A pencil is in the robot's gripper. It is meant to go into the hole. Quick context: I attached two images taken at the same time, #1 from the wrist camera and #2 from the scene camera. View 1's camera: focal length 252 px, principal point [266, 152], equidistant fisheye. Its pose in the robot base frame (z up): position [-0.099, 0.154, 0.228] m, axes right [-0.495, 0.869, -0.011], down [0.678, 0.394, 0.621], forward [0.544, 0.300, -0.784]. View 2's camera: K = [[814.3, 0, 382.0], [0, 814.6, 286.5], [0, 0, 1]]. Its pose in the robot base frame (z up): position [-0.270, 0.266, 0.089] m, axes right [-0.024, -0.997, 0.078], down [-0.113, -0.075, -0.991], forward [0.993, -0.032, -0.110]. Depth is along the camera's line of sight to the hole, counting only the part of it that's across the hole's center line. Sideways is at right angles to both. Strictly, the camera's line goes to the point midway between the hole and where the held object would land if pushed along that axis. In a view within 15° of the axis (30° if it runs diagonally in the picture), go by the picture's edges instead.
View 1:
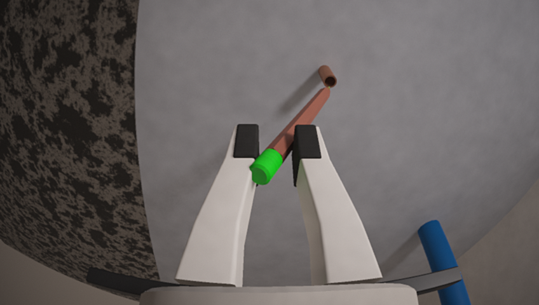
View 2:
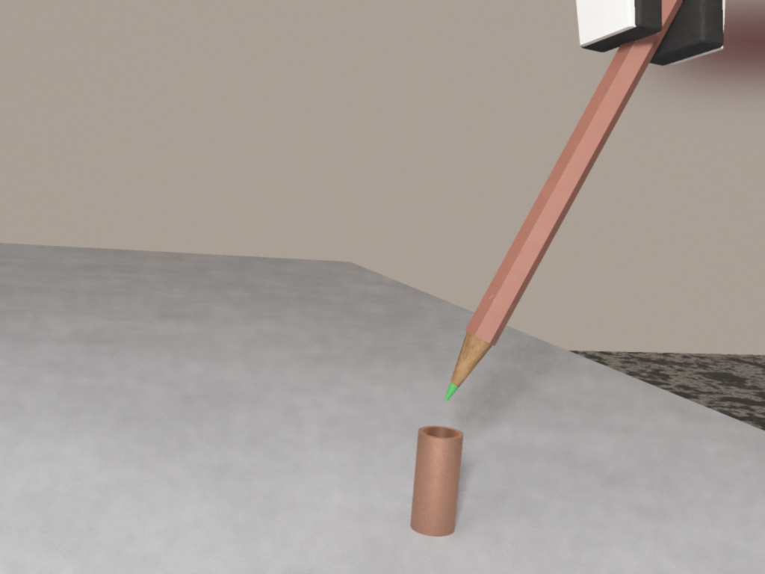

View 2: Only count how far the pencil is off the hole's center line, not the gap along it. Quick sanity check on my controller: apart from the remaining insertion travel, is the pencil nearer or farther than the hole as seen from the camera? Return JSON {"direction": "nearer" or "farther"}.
{"direction": "farther"}

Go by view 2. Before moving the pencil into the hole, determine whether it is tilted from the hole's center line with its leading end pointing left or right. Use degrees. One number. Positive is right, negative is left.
-23

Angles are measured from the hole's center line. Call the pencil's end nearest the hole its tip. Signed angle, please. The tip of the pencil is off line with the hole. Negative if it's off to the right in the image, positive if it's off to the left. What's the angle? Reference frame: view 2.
23°

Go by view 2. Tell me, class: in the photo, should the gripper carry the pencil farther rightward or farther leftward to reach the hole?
It should carry it farther leftward.

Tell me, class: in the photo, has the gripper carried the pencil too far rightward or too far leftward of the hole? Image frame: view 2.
It has carried it too far rightward.

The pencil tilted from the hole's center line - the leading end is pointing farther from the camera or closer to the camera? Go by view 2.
Closer

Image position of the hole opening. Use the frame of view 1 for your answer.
[330, 81]

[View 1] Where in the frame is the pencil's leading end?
[329, 87]

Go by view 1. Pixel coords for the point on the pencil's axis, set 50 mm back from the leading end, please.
[316, 103]

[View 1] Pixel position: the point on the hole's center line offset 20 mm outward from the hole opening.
[335, 91]

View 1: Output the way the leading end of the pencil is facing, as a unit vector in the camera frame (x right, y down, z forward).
[0.40, -0.45, 0.80]

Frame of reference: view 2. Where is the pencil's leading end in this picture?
[446, 400]

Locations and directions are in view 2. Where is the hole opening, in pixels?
[440, 432]

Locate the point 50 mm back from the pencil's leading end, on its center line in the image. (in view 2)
[533, 239]

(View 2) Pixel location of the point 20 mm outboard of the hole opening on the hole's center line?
[447, 360]

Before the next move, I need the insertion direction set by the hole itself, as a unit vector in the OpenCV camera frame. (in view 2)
[-0.08, 0.99, 0.11]

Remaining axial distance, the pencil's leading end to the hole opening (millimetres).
8.4 mm

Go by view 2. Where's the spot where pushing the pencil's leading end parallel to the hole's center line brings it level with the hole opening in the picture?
[443, 429]

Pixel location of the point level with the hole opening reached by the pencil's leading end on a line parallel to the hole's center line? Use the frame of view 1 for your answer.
[327, 83]

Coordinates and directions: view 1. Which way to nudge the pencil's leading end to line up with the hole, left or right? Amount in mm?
Right, 2.9 mm
